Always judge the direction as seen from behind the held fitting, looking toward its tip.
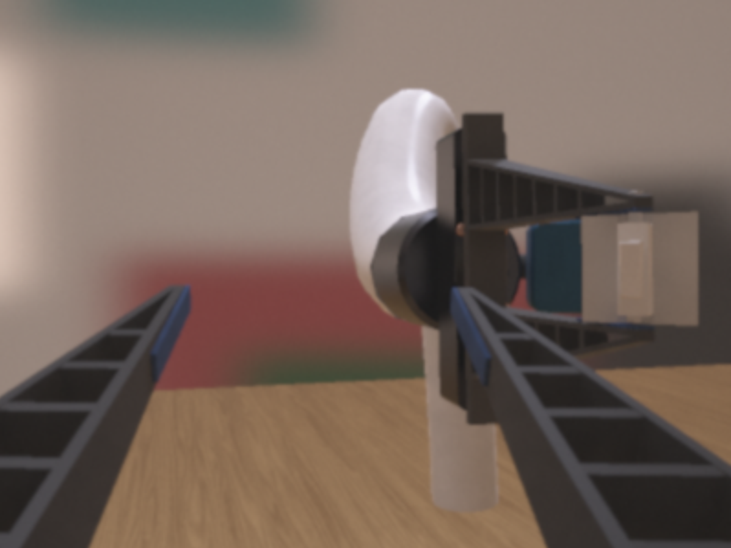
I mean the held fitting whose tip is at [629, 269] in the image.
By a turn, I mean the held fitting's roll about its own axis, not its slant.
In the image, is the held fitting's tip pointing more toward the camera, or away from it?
Toward
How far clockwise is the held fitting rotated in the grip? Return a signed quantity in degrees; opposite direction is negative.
-1
